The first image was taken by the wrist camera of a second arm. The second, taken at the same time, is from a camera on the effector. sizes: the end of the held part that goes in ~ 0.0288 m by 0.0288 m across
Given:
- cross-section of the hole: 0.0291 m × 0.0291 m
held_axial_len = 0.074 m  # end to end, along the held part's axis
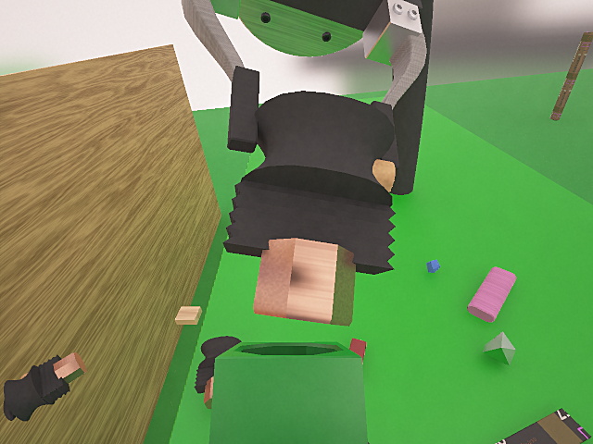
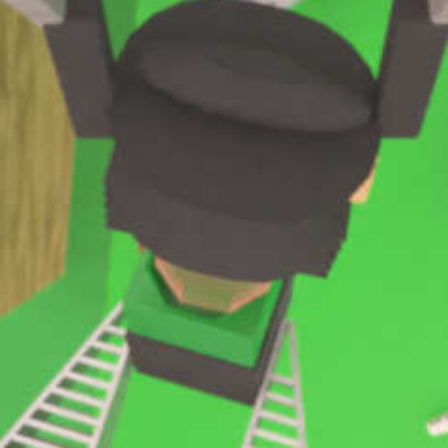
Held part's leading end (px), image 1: [299, 319]
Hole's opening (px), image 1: [288, 347]
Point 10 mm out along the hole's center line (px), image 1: [288, 313]
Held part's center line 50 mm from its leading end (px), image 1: [316, 171]
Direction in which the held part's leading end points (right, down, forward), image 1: [-0.13, 0.95, -0.30]
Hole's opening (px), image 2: [209, 262]
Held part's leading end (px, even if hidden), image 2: [216, 259]
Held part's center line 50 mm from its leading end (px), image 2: [239, 145]
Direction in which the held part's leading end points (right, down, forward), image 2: [-0.13, 0.32, 0.94]
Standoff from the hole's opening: 8 mm
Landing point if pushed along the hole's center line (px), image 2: [217, 274]
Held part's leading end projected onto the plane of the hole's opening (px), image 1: [299, 348]
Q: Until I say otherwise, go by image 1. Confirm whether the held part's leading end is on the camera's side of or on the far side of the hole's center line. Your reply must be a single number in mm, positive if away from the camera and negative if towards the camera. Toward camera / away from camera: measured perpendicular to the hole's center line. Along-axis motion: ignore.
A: -3
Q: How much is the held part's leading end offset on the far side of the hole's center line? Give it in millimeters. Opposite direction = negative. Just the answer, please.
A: -3
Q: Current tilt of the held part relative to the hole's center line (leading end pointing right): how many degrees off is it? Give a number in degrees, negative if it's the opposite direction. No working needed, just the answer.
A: -7.7
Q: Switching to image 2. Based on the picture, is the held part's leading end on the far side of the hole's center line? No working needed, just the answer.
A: No
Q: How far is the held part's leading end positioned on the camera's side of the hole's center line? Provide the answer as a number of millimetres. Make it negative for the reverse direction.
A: 4
